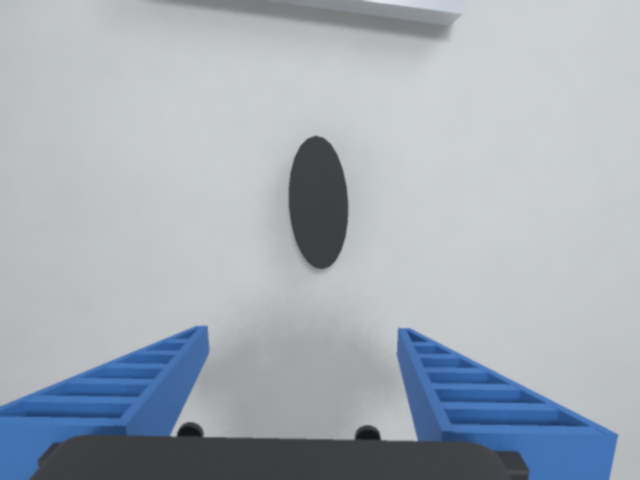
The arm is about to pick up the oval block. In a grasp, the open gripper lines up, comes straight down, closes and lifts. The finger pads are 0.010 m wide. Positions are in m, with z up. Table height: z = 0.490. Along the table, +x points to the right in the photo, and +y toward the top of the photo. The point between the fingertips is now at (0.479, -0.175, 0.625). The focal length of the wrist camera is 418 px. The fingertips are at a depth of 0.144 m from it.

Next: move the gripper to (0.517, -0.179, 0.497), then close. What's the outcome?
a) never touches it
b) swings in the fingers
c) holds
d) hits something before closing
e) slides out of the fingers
d

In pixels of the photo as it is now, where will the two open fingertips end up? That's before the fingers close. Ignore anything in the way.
(324, 251) and (426, 252)
